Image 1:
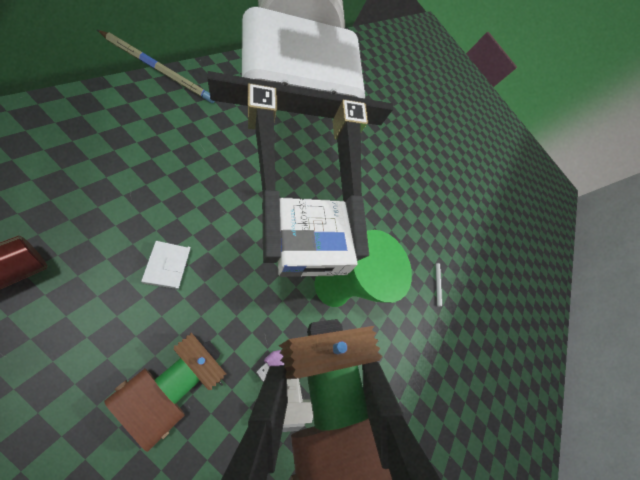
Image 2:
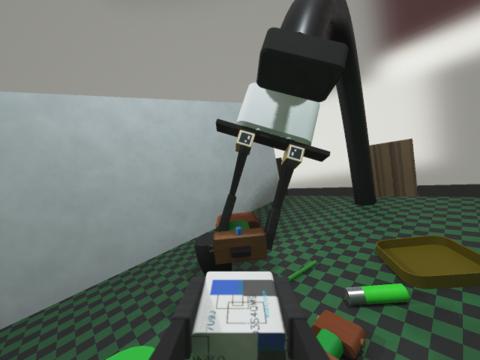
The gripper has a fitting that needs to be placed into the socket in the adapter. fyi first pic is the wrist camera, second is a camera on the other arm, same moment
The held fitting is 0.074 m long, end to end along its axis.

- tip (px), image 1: (323, 321)
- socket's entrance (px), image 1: (318, 269)
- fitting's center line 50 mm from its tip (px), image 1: (343, 432)
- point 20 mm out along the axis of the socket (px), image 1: (322, 303)
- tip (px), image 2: (241, 254)
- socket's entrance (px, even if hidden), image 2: (239, 281)
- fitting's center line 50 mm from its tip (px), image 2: (237, 228)
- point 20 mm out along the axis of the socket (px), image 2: (239, 263)
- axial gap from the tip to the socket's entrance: 3.0 cm
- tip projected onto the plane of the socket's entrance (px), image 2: (241, 279)
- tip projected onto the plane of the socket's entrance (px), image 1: (316, 269)
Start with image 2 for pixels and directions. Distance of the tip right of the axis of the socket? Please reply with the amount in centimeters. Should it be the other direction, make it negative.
+0.2
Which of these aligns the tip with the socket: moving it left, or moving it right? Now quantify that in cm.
left, 0.2 cm
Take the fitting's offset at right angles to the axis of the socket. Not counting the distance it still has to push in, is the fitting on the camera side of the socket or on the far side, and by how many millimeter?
On the camera side, 2 mm.
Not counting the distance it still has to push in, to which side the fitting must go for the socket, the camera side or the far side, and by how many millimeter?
To the far side, 2 mm.
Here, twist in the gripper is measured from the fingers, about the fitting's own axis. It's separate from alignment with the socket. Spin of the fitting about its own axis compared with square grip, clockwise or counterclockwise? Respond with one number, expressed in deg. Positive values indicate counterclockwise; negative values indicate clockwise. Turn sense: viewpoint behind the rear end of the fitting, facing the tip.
-20
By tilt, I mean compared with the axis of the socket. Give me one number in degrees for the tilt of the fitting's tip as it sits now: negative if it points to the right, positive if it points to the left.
-4°
